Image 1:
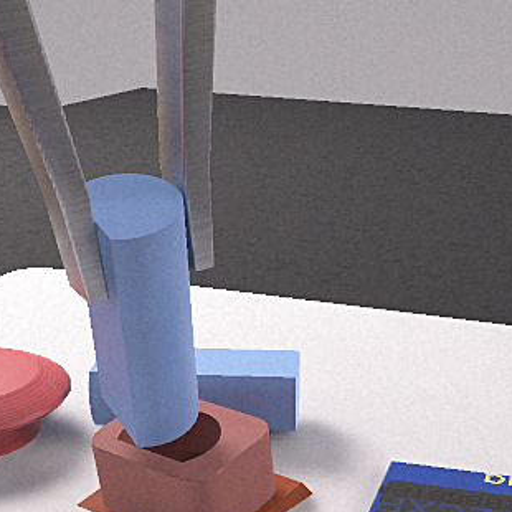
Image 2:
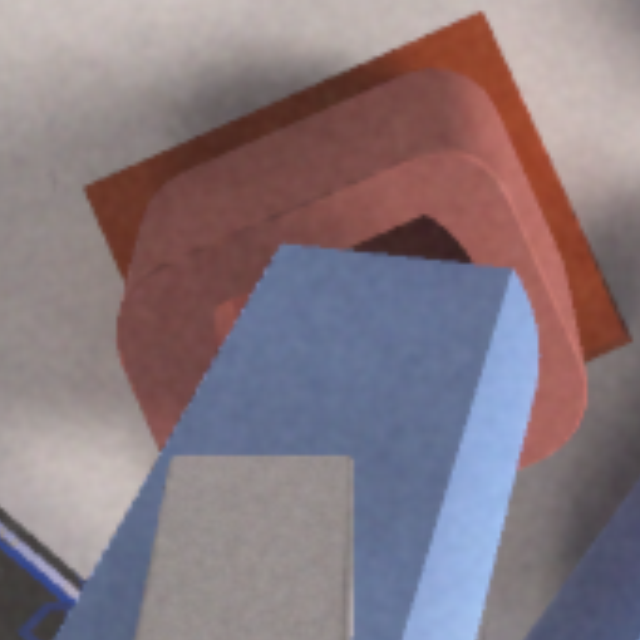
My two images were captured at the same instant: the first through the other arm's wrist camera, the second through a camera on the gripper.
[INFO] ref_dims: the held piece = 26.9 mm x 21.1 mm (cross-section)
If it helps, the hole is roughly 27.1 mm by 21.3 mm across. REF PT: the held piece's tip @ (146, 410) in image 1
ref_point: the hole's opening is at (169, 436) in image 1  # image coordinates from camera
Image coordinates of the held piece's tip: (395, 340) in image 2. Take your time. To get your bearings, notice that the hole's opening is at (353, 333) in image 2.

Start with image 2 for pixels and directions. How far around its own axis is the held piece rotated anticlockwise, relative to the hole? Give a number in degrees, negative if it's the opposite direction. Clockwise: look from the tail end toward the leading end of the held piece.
-24

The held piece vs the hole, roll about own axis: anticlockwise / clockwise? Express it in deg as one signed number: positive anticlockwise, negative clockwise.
-24

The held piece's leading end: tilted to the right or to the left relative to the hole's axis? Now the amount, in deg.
right, 13°

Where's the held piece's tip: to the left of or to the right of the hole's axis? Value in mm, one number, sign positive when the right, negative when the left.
4

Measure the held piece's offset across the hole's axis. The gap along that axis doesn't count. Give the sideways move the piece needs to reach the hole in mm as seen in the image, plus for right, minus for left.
-4 mm

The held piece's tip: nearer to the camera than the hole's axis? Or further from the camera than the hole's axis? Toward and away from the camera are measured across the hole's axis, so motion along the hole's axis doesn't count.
nearer

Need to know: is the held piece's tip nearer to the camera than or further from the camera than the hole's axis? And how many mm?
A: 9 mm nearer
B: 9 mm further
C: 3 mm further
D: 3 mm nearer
D

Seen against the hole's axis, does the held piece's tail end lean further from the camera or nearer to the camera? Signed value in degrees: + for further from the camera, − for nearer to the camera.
-2
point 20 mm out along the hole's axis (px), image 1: (157, 368)
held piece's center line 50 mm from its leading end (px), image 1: (127, 247)
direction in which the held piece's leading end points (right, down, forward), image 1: [0.01, 0.74, 0.67]
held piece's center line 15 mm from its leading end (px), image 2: (359, 430)
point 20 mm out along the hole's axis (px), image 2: (350, 463)
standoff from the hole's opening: 7 mm
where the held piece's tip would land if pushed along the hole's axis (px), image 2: (394, 298)
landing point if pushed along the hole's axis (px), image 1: (150, 434)

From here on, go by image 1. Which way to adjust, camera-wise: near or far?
Near.

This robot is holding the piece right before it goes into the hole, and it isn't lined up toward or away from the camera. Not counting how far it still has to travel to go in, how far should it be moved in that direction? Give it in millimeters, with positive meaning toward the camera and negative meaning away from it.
+3 mm
